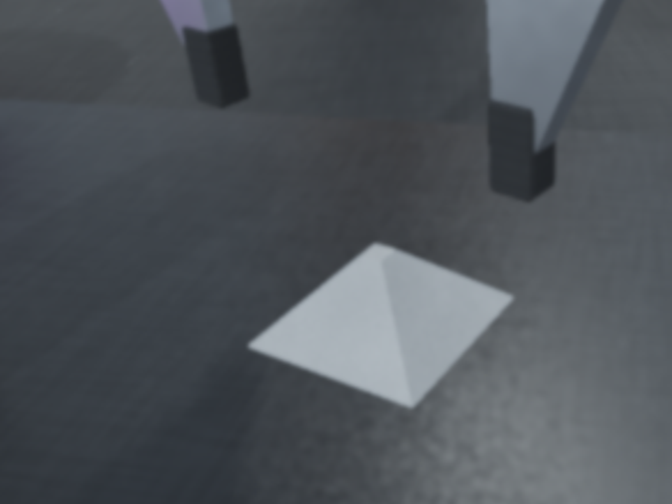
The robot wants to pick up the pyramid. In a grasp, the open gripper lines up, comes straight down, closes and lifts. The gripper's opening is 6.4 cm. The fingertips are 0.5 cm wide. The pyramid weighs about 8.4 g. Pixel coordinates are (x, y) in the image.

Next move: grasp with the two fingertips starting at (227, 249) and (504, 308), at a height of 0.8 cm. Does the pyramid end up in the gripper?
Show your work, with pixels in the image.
Way in: clear.
The fingers overlap it by 0.8 cm from their tips.
They meet a corner or a slope.
That's too steep for friction to hold.
Answer: No
